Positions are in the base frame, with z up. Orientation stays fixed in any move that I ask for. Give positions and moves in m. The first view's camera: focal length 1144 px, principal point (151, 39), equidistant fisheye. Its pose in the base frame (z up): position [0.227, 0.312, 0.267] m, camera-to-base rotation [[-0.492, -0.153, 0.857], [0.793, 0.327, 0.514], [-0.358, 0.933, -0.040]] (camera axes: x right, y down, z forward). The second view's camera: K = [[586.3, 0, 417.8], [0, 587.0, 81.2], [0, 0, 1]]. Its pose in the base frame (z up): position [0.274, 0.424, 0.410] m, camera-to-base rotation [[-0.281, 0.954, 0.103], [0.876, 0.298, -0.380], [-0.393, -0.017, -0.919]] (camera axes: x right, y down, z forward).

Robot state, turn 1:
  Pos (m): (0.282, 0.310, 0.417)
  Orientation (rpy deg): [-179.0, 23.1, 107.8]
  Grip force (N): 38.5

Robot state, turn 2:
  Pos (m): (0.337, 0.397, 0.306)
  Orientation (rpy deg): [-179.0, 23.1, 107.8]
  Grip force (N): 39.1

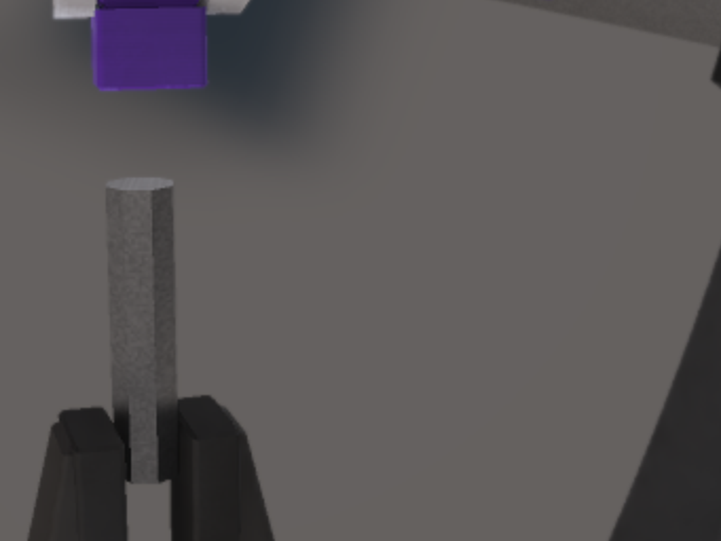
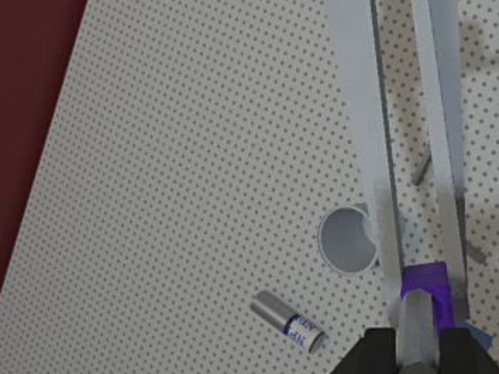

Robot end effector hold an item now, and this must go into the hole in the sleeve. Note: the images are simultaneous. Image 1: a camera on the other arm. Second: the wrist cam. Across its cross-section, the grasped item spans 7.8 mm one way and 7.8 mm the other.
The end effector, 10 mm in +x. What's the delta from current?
(0.010, 0.000, 0.000)
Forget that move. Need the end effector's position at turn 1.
(0.282, 0.310, 0.417)
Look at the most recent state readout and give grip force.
39.1 N
